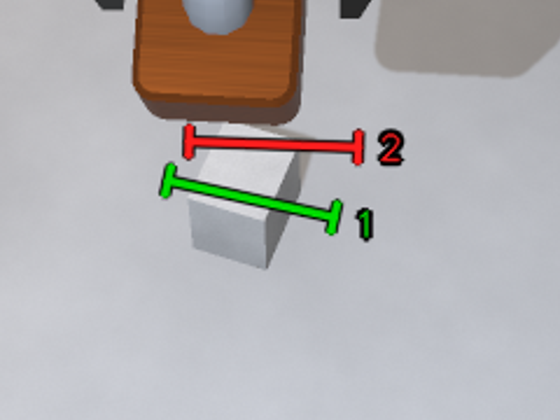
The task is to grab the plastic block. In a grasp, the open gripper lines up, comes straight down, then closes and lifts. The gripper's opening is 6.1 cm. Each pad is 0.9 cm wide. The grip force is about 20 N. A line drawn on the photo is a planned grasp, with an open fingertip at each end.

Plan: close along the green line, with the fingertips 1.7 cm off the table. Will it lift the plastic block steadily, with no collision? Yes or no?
Yes
